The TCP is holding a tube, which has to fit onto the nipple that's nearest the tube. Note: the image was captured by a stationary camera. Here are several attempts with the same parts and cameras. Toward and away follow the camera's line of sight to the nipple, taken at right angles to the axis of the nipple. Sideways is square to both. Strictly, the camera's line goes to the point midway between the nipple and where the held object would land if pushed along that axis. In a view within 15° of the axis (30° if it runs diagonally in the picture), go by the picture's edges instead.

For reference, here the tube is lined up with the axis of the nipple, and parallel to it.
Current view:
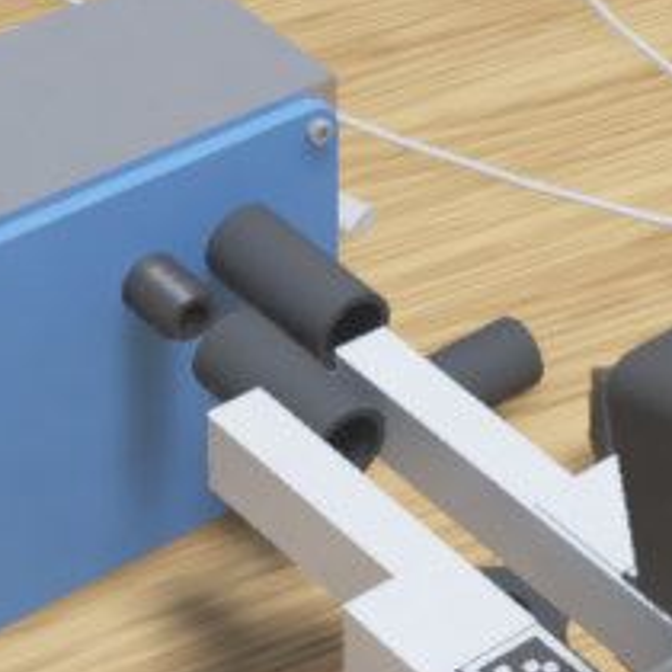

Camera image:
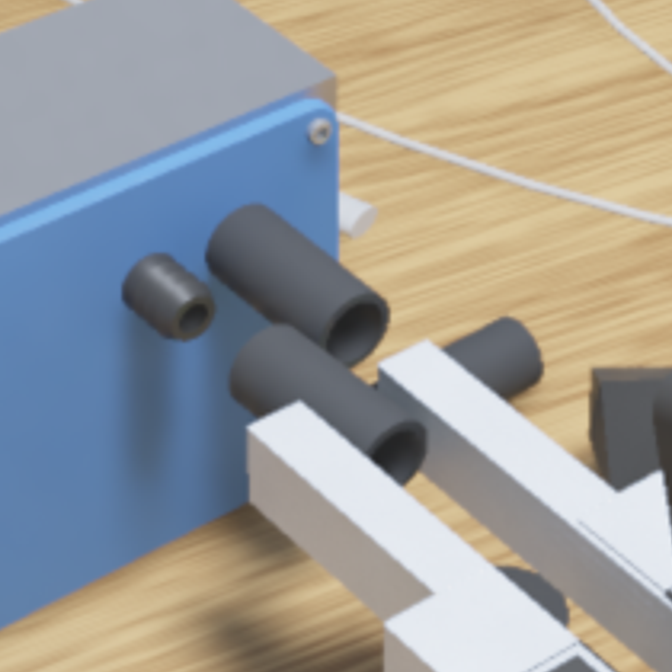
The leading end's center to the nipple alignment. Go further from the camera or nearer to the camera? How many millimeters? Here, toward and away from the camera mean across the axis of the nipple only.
0.0 mm

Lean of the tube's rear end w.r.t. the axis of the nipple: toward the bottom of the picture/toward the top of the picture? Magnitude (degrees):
Up, 2 deg

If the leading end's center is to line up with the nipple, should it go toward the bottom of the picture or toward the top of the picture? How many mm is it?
Down, 1.8 mm

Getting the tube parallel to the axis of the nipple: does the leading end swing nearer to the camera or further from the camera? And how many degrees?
Further, 2 deg

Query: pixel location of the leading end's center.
(264, 364)

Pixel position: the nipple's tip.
(193, 318)

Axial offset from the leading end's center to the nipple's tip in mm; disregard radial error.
18.8 mm
